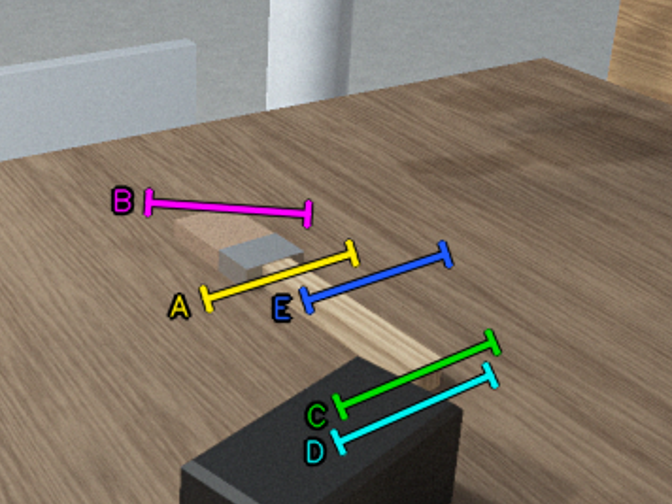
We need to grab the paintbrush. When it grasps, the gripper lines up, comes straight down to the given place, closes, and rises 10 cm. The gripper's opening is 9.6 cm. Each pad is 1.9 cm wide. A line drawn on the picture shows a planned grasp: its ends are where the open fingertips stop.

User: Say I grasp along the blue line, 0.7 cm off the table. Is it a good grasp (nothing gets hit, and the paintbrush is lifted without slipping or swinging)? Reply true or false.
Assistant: false
